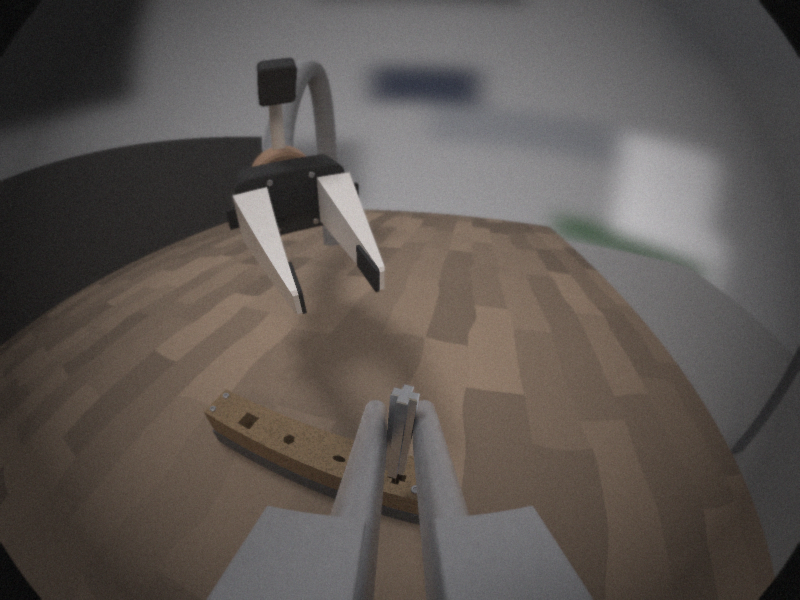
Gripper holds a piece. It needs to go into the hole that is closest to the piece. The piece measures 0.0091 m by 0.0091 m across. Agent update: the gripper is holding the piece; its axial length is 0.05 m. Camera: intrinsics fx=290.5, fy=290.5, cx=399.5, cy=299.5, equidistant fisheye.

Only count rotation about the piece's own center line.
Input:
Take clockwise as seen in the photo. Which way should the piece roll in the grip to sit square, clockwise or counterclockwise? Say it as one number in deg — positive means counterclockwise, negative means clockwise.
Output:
16

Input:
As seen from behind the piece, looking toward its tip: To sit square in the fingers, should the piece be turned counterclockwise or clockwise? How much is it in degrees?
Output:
16 deg counterclockwise

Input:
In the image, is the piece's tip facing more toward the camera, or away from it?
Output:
Away

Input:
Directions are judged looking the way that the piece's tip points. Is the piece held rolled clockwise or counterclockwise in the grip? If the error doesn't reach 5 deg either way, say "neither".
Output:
Clockwise
